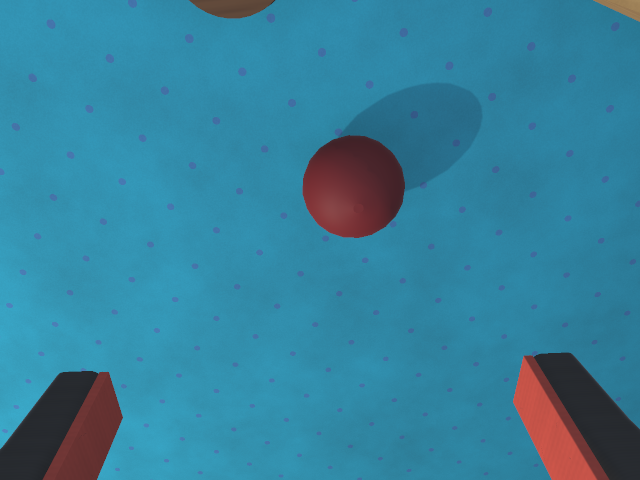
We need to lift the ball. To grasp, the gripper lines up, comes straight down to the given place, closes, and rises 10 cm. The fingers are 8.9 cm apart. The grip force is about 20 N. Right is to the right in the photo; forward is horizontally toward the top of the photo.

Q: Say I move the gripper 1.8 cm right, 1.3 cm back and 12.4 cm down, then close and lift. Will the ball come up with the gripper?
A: No.
